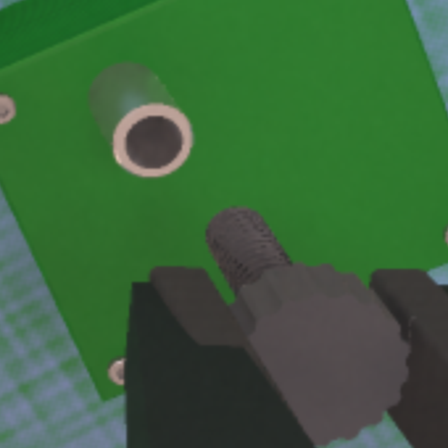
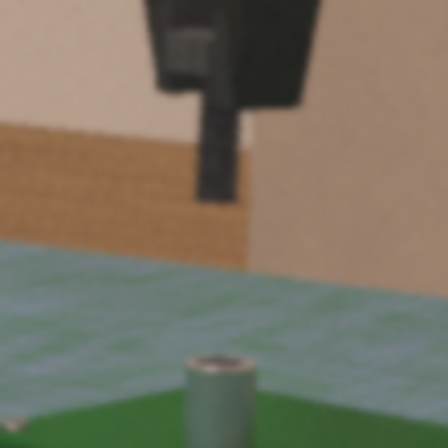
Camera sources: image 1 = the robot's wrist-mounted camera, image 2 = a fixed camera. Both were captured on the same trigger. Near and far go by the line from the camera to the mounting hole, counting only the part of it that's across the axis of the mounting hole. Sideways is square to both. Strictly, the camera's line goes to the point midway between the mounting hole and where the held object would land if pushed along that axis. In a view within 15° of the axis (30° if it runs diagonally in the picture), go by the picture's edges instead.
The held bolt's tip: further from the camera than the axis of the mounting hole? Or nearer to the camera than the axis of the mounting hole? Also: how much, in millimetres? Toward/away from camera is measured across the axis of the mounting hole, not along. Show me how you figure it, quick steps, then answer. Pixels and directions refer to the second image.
The second image: tip at [215, 201], mounting hole at [221, 361]
The first image: tip at [234, 232], mounting hole at [153, 142]
Let g be the gap along the axis, d the offset away from the second image's camera, and s the offset to the right in the second image
s ≈ -1.5 mm
In the second image it looks 26.7 mm out along the axis: 0.98 g + 0.19 d = 26.7
In the first image it looks 14.4 mm out along the axis: 0.5 g + 0.73 d + 0.47 s = 14.4
Solving: g = 26.8 mm, d = 2.3 mm
=> 2.3 mm further
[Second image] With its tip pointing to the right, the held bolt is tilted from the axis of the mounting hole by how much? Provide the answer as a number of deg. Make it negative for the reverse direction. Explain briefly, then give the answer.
Tip at [215, 201]
10 mm back along its center line: [218, 142]
If it were straight, that would be at [217, 142]
The difference has a component of 1.5 px to the right
At about 5.98 px/mm, that's 1.5 / 5.98 = 0.3 mm
Its tail end leans asin(0.3 / 10) = 2° that way, so its tip points to the left
=> -2
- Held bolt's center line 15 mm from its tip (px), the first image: [276, 300]
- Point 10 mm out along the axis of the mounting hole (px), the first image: [173, 174]
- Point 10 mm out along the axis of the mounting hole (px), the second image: [222, 302]
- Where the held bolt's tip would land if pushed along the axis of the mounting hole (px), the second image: [211, 358]
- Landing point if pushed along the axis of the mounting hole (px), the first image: [173, 140]
